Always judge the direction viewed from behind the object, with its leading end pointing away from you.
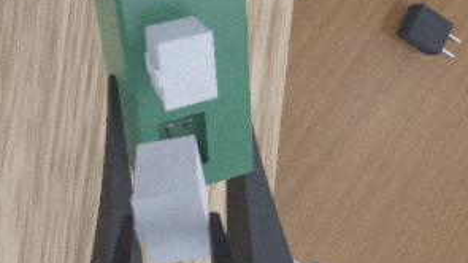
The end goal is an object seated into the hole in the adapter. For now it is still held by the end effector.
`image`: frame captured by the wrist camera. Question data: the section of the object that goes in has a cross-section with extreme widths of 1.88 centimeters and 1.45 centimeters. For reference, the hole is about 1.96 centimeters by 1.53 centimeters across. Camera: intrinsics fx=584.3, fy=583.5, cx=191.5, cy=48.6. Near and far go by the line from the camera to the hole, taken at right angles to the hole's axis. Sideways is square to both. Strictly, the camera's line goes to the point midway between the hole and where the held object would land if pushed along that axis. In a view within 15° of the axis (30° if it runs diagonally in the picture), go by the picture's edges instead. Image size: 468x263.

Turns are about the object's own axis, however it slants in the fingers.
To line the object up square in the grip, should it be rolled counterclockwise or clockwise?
Clockwise
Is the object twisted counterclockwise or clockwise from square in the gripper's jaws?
Counterclockwise
